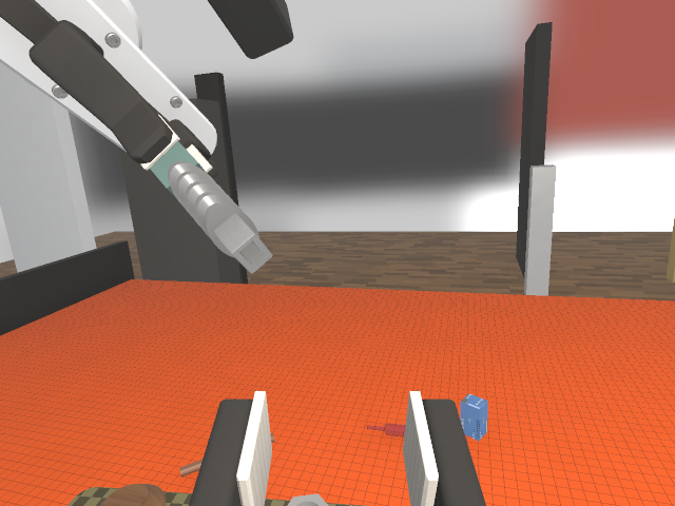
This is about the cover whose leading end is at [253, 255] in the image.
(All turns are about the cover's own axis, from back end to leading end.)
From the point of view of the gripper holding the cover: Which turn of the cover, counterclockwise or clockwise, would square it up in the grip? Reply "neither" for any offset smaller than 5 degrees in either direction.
Clockwise
